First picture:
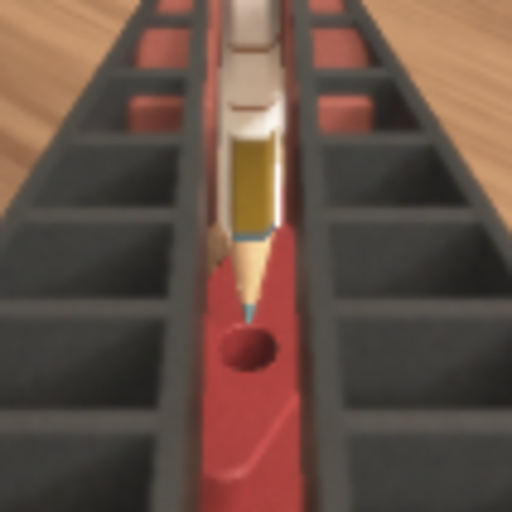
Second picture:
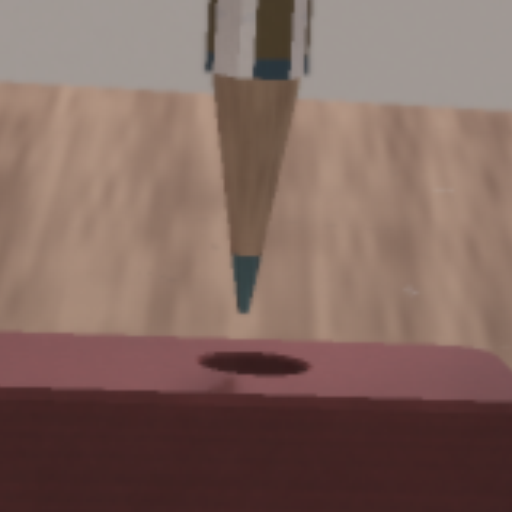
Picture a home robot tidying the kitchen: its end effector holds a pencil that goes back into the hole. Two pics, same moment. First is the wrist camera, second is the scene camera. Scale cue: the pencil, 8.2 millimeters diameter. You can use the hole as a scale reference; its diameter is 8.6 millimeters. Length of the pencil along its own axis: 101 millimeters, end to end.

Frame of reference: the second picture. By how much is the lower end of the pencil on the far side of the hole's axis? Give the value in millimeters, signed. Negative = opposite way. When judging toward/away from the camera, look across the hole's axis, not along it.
-1
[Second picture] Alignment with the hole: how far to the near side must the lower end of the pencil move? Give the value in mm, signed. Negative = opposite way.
-1
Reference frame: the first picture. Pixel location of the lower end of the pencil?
[248, 320]
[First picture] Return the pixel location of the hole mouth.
[247, 347]
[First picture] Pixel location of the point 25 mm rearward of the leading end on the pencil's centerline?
[249, 191]
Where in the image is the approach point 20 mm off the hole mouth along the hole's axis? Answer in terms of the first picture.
[247, 246]
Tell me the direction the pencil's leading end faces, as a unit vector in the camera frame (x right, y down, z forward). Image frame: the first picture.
[-0.01, 0.81, 0.58]
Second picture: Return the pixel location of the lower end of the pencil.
[243, 313]
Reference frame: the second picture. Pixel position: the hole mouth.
[253, 363]
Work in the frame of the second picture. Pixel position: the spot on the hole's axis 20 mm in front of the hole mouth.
[267, 114]
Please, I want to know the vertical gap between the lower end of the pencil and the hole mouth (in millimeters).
4
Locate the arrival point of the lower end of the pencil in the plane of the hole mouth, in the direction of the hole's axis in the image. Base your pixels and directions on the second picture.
[240, 364]
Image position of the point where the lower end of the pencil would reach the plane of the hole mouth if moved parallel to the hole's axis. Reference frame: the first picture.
[248, 340]
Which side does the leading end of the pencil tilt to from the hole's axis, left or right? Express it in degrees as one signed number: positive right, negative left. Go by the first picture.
0
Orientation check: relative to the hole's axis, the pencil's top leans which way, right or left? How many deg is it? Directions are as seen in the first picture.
0 deg
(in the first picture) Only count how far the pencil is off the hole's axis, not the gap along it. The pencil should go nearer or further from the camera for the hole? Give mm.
Nearer, 1 mm.
